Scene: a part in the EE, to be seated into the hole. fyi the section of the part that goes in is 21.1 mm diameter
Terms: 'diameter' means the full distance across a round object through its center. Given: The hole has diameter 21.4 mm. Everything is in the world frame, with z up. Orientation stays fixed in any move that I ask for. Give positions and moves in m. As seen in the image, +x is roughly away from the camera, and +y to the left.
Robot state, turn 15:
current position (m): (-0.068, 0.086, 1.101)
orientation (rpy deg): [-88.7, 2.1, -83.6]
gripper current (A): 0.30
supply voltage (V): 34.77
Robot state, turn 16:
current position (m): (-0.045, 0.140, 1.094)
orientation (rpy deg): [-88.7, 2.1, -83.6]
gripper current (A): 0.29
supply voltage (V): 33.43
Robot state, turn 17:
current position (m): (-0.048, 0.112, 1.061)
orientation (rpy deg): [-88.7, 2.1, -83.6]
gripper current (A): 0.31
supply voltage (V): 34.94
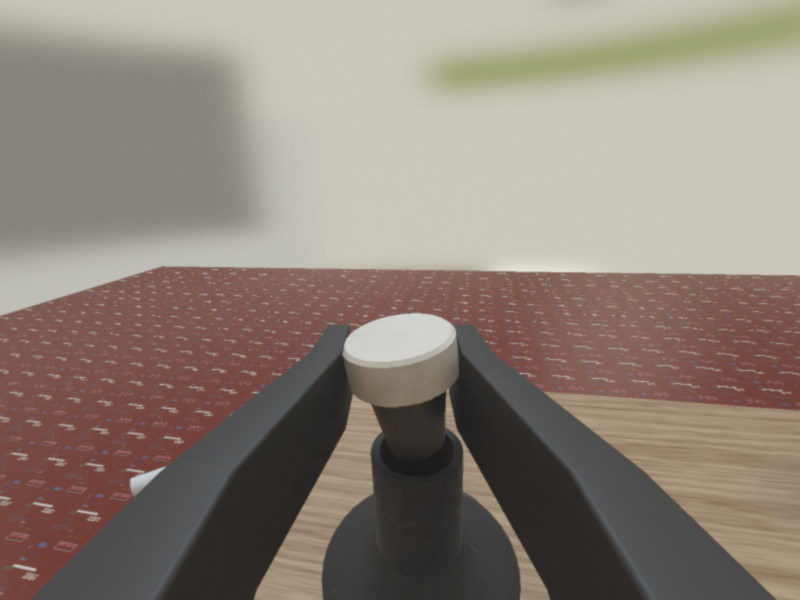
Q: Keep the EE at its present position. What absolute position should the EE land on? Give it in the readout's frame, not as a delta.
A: (-0.048, 0.112, 1.061)
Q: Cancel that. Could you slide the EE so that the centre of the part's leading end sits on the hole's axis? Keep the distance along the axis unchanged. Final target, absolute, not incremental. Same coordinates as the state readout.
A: (-0.048, 0.112, 1.061)
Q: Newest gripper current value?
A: 0.31 A
